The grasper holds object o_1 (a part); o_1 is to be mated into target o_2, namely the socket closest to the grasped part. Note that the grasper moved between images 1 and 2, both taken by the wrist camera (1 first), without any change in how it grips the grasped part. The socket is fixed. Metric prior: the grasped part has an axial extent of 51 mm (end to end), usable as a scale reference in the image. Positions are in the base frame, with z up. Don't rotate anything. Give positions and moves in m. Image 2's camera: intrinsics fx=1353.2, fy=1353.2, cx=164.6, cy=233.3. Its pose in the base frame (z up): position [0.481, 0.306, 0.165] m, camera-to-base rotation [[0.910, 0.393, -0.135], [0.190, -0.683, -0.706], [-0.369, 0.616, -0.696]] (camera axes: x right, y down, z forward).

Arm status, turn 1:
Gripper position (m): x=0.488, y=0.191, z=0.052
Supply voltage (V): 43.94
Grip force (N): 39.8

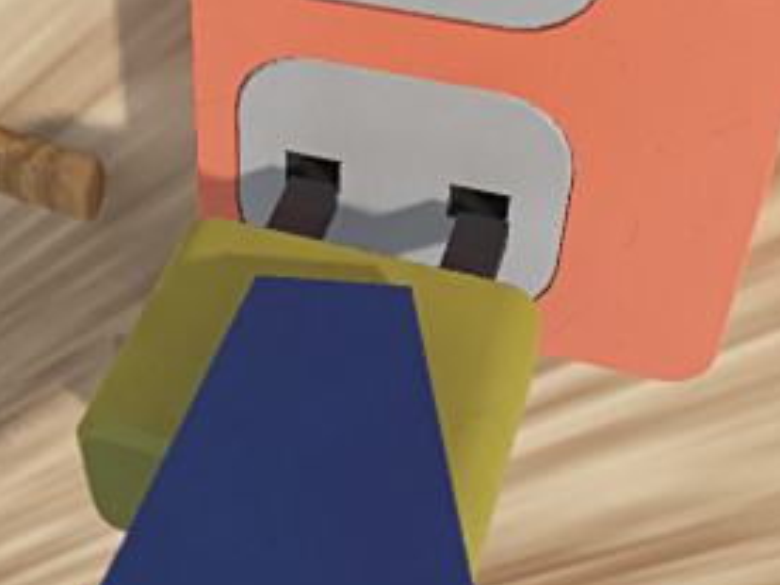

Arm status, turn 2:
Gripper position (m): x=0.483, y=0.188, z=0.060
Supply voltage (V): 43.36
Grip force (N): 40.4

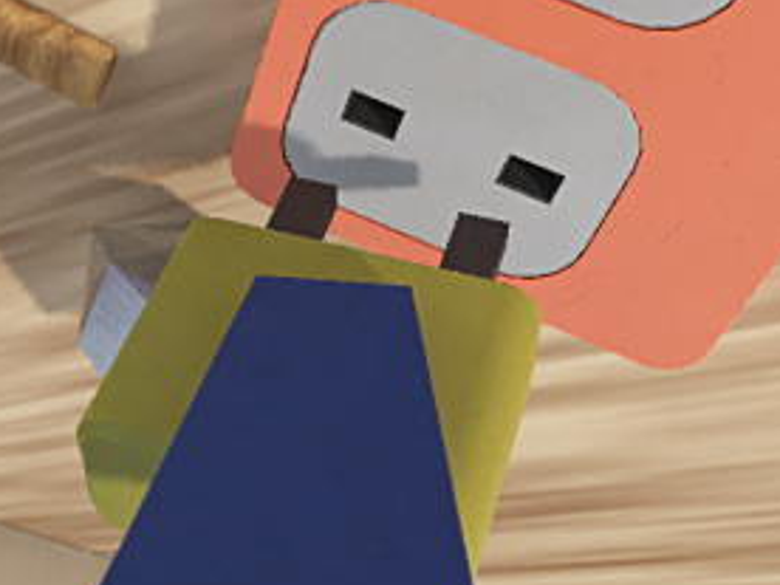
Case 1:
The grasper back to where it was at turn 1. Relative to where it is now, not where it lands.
x=0.005, y=0.003, z=-0.008

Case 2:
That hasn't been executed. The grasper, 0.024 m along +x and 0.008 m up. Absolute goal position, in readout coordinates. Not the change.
x=0.507, y=0.188, z=0.068

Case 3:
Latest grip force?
40.4 N
